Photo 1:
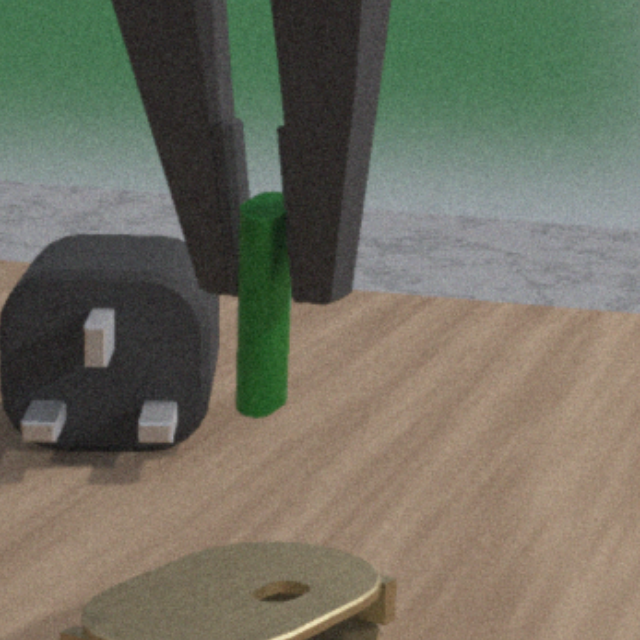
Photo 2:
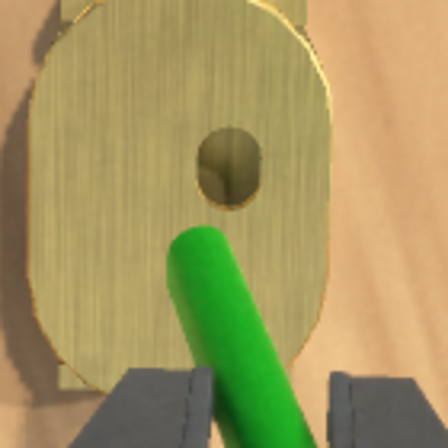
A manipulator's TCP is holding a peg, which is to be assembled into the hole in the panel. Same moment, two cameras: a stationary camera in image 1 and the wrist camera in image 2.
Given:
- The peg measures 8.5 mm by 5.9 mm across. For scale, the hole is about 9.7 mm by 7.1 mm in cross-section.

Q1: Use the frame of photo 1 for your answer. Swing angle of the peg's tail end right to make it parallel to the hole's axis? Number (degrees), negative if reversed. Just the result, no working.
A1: -1
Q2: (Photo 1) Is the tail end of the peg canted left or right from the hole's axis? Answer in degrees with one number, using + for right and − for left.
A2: 1
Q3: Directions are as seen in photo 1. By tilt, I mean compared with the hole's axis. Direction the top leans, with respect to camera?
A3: Toward the camera.
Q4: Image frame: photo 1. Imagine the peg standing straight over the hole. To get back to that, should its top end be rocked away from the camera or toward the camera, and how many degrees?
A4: Away from the camera, 21 degrees.
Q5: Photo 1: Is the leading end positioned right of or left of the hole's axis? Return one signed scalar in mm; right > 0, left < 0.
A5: -3
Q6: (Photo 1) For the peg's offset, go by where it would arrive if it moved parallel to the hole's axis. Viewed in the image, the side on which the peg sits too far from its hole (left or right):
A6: Left
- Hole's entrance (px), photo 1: [281, 591]
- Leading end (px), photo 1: [261, 402]
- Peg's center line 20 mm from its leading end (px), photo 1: [265, 288]
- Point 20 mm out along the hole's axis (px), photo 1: [281, 464]
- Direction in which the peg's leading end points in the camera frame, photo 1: [-0.12, 0.81, 0.58]
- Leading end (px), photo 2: [197, 264]
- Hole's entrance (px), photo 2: [229, 169]
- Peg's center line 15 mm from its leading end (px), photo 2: [238, 367]
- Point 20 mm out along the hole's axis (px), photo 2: [232, 227]
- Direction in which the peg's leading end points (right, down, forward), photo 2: [-0.28, -0.47, 0.84]
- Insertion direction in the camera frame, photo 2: [-0.06, -0.22, 0.97]
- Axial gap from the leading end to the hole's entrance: 29 mm
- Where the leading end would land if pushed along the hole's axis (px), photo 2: [198, 173]
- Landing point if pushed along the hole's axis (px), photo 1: [261, 587]
